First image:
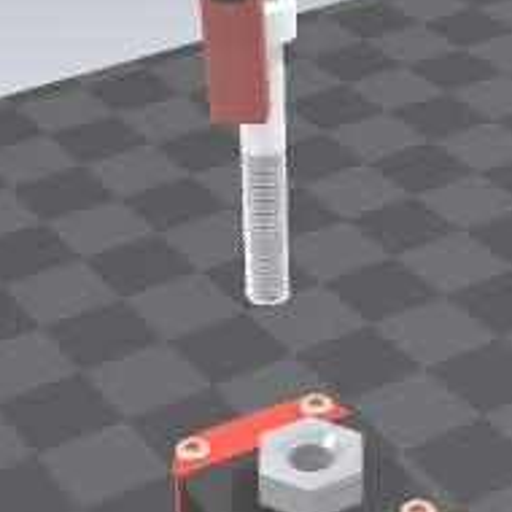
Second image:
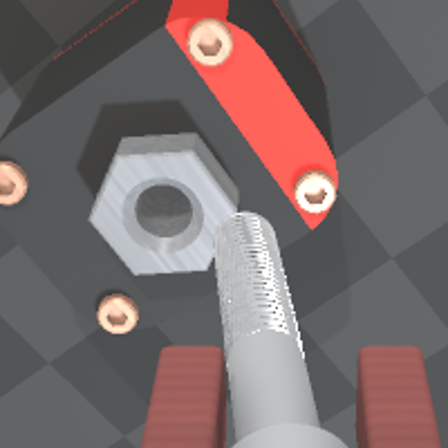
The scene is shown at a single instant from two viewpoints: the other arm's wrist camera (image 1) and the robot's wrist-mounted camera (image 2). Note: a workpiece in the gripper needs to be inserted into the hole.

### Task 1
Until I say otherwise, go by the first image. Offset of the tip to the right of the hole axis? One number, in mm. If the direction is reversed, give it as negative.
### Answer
-6.7

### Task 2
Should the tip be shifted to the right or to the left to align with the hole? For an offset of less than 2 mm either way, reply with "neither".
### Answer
right

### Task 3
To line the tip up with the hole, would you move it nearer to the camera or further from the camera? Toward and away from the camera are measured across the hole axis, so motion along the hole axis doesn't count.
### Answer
nearer

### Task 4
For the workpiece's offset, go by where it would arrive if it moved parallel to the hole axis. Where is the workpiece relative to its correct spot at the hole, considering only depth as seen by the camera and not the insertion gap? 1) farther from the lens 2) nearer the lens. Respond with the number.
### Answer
1

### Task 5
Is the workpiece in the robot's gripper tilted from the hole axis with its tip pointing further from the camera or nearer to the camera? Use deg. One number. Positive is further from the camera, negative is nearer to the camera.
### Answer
-6
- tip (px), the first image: (268, 295)
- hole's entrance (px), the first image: (310, 451)
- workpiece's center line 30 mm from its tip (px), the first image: (263, 141)
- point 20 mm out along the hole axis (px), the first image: (308, 363)
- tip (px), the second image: (244, 240)
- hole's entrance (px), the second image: (162, 216)
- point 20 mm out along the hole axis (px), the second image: (149, 278)
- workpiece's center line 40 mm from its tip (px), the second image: (276, 422)
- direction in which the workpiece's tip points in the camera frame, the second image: [-0.11, -0.51, 0.85]
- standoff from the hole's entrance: 25.8 mm
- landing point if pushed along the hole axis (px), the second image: (248, 163)
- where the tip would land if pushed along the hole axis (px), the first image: (273, 408)

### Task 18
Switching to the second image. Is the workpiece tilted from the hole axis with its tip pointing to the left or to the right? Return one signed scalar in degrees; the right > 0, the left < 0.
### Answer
-5

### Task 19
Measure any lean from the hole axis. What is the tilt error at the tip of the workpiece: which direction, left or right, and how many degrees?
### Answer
Left, 5°
